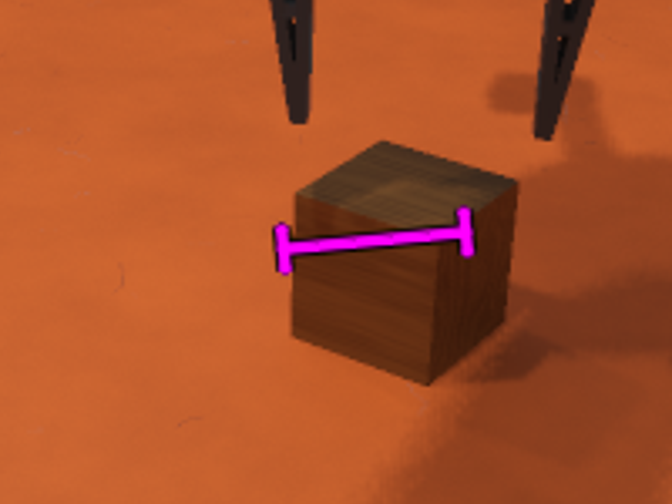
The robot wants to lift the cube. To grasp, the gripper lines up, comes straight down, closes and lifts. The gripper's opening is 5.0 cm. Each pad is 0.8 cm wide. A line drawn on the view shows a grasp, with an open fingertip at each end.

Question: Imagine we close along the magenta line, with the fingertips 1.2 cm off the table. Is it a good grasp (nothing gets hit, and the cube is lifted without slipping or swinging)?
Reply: No
